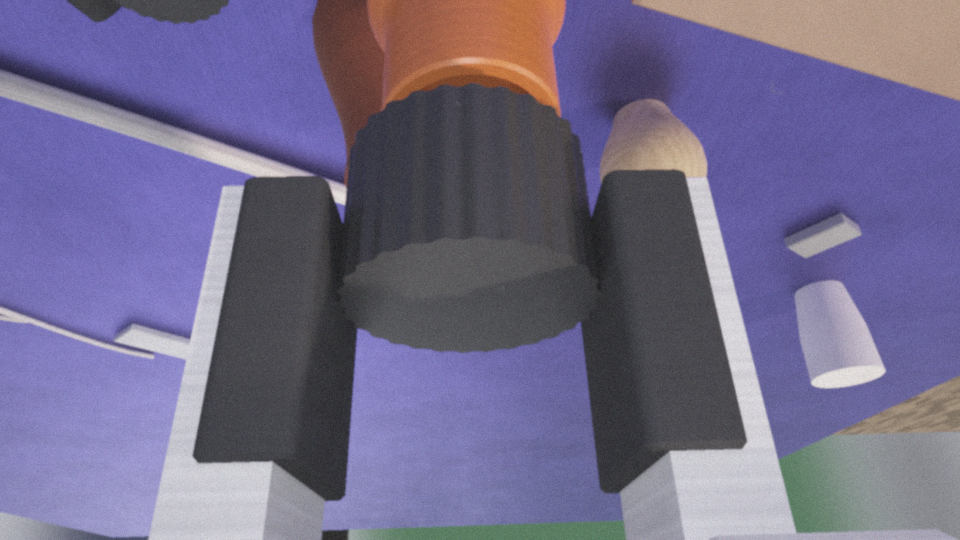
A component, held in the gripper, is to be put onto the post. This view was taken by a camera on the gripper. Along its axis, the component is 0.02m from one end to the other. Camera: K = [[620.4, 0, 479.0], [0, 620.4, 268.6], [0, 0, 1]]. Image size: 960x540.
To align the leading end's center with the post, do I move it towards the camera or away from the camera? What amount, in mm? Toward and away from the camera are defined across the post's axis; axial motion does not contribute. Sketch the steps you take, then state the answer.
Leading end at (466, 168), post at (471, 129)
Gap along the axis ≈ 7.1 mm
Pushed straight on, it lands at (465, 127)
Its miss has a component of 3.0 px towards the camera
Scale that way ≈ 4.98 px/mm
Offset = 3.0 / 4.98 = 0.6 mm
=> 0.6 mm away
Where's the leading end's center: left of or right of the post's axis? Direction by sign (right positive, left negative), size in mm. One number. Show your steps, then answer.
Leading end at (466, 168), post at (471, 129)
Gap along the axis ≈ 7.1 mm
Pushed straight on, it lands at (465, 127)
Its miss has a component of 6.0 px left
Scale that way ≈ 7.31 px/mm
Offset = 6.0 / 7.31 = 0.8 mm
=> -0.8
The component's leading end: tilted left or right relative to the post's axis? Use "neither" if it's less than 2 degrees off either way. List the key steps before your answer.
Leading end at (466, 168)
10 mm back along its center line: (468, 233)
If it were straight, that would be at (468, 233)
The difference has a component of 0.7 px left
At about 8.12 px/mm, that's 0.7 / 8.12 = 0.1 mm
Its rear end leans asin(0.1 / 10) = 1° that way, so its leading end points right
=> neither
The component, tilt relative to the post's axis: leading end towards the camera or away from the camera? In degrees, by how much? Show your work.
If it were straight, the component would be seen about 52° from end-on
It's seen about 52° from end-on
Its rear end leans 52 - 52 = 0°
=> 0 degrees
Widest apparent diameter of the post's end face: 172 px
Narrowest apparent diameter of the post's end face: 118 px
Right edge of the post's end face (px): (556, 127)
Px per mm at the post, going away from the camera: 4.9
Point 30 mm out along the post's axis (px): (479, 331)
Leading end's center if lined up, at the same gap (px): (472, 171)
